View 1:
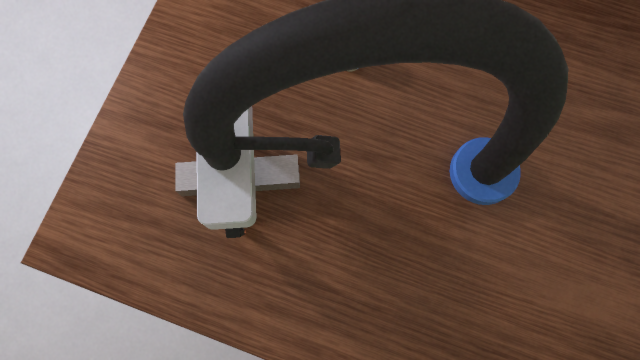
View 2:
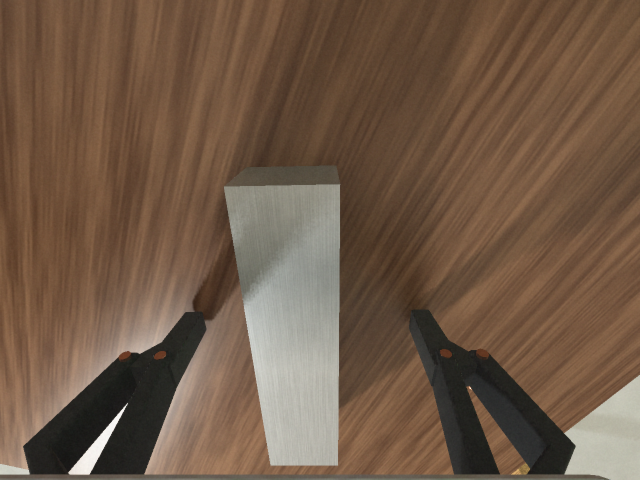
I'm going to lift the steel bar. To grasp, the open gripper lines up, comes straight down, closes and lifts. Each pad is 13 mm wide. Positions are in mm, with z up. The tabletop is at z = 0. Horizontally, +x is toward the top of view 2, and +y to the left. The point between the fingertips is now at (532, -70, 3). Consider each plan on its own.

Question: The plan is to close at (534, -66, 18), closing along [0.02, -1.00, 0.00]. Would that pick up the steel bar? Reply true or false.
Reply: true

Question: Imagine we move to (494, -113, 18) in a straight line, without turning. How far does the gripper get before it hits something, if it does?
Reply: About 46 mm

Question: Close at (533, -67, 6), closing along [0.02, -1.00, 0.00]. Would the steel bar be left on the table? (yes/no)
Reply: no
